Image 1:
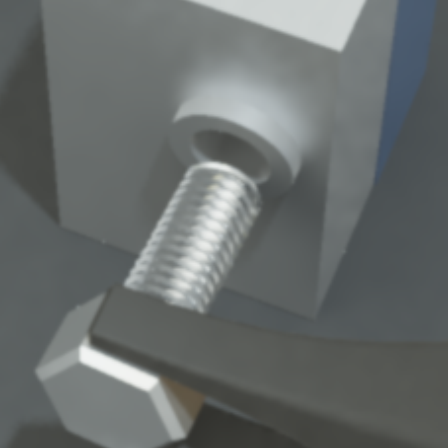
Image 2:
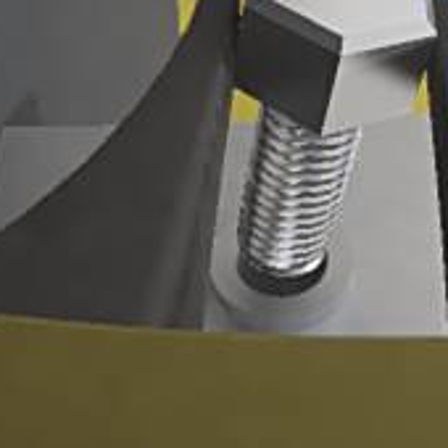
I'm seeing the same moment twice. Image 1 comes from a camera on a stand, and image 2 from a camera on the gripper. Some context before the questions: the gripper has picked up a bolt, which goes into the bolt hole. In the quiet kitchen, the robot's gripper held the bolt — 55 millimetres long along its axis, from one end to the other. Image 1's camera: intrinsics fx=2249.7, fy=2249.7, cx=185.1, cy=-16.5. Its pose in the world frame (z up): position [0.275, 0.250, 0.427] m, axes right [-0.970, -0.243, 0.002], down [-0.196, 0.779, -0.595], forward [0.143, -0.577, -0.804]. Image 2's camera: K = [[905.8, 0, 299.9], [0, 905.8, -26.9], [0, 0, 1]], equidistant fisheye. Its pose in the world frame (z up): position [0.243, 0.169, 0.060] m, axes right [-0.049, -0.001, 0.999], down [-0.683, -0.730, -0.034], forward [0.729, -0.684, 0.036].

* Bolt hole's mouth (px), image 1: [230, 157]
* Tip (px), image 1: [224, 190]
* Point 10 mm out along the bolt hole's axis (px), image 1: [210, 198]
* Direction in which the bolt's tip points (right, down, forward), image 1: [0.38, -0.63, 0.68]
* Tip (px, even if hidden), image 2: [281, 241]
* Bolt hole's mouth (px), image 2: [281, 259]
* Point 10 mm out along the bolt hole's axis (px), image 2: [280, 224]
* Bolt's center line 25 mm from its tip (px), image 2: [305, 140]
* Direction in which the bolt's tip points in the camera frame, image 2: [-0.16, 0.82, 0.55]
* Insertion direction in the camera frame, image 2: [0.01, 0.82, 0.57]
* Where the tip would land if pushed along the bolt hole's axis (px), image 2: [282, 267]
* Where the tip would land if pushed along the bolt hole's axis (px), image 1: [238, 160]
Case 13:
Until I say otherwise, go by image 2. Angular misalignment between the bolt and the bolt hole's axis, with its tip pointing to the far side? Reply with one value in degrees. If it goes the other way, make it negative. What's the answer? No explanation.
0
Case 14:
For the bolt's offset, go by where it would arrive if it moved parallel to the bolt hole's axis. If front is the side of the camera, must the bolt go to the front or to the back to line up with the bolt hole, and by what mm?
To the back, 1.7 mm.
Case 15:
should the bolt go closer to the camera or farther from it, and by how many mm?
farther from the camera, 1.7 mm
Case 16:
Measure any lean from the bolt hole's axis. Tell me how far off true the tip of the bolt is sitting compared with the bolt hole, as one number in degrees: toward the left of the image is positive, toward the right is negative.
10°
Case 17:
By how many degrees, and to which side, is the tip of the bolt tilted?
10° to the left
